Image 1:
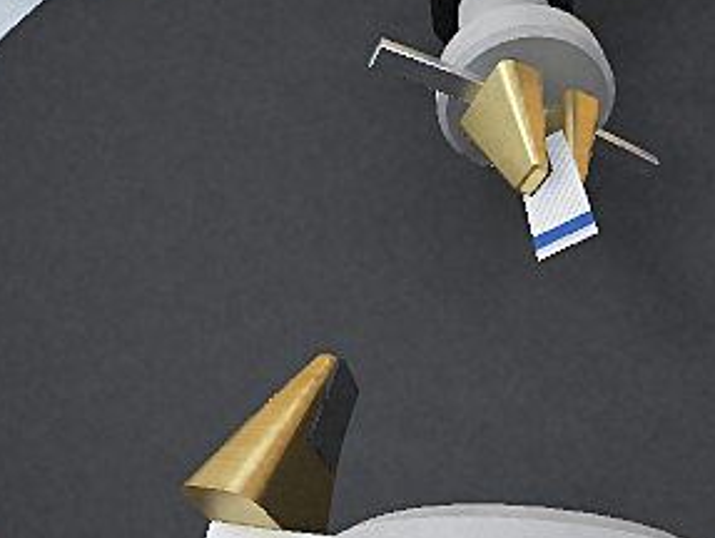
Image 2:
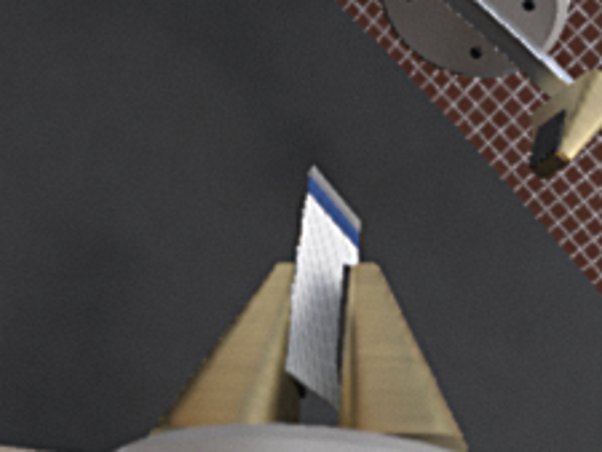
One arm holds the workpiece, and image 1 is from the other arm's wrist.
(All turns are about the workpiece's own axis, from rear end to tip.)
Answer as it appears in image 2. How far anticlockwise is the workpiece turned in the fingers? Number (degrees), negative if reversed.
30
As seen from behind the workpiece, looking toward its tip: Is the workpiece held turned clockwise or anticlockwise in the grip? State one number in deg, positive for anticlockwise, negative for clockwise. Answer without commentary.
30
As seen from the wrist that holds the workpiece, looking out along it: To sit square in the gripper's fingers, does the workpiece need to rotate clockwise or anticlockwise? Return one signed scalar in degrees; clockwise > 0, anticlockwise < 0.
30
